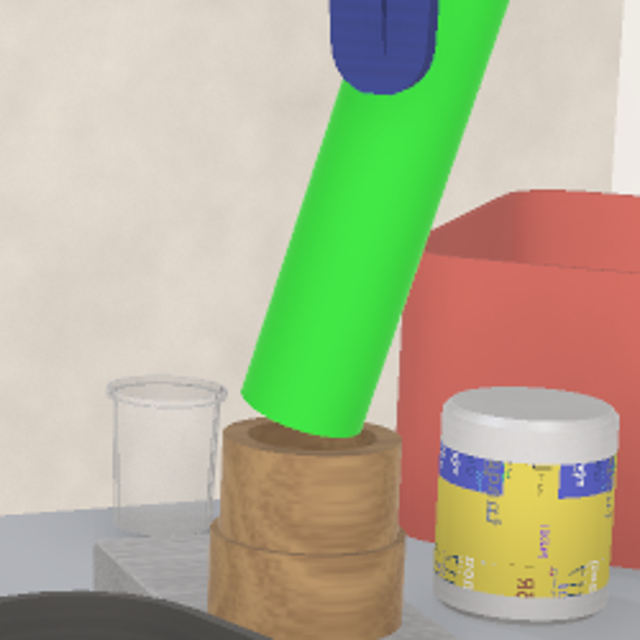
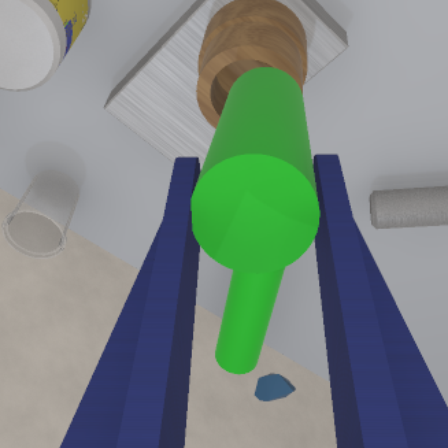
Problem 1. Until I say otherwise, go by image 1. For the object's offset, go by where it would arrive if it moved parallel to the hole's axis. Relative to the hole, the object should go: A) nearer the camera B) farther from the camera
B

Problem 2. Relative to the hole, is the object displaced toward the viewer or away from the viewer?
Toward the viewer

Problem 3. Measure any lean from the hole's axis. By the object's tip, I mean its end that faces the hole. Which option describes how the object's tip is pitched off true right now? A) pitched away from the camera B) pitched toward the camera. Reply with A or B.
A

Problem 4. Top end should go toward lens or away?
away

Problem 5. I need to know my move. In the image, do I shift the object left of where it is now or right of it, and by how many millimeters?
Right of it, 2.6 mm

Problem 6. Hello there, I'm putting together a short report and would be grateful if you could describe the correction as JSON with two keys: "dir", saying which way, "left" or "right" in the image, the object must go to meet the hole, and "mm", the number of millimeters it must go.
{"dir": "right", "mm": 2.6}

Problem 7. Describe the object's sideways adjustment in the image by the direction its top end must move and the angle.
Left, 15°

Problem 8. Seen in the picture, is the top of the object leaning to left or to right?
right
